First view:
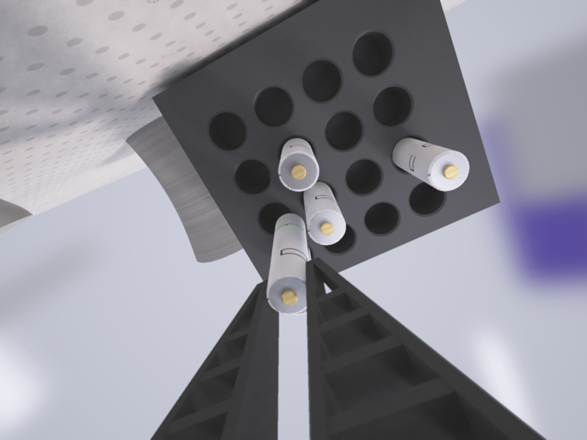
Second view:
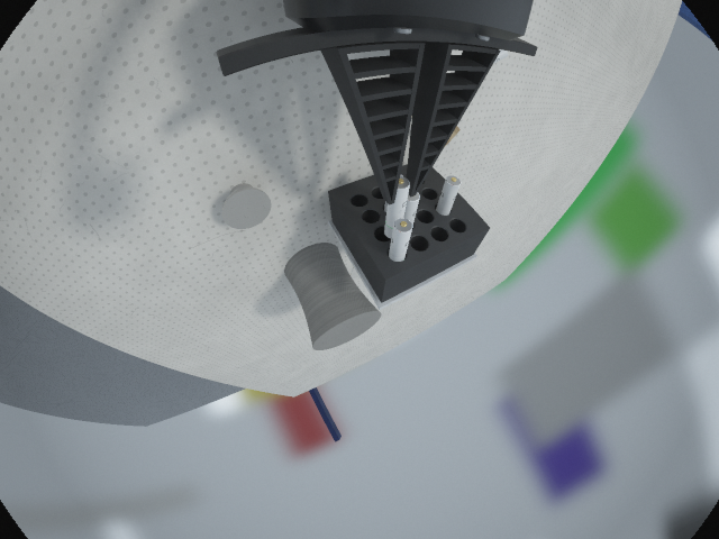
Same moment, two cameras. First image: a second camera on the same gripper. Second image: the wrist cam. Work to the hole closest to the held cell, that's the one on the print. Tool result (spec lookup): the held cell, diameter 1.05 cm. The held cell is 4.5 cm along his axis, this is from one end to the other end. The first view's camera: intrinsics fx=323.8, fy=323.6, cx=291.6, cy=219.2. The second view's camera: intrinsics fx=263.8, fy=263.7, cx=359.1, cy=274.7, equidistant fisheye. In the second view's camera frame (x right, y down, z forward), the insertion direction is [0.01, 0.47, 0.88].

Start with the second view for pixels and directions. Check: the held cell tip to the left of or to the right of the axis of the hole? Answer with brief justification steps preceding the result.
Tip at [392, 232], hole at [383, 233]
Gap along the axis ≈ 3.1 mm
Pushed straight in, it lands at [391, 235]
Its miss has a component of 8.4 px to the right
Scale that way ≈ 1.52 px/mm
Offset = 8.4 / 1.52 = 5.5 mm
Final answer: right
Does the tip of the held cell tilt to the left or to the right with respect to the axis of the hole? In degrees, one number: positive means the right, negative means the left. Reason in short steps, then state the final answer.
Tip at [392, 232]
30 mm back along its center line: [397, 200]
If it were straight, that would be at [397, 200]
The difference has a component of 0.0 px to the left
At about 1.79 px/mm, that's 0.0 / 1.79 = 0.0 mm
Its back end leans asin(0.0 / 30) = 0° that way
Final answer: 0
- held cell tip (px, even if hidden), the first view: [290, 227]
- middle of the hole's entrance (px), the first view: [275, 219]
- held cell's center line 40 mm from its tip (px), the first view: [289, 286]
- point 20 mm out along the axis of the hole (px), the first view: [272, 241]
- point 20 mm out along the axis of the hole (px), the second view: [385, 213]
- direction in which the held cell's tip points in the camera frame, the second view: [0.01, 0.47, 0.88]
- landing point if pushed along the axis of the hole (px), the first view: [290, 223]
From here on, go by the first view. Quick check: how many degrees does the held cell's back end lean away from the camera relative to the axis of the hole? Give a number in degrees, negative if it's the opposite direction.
0
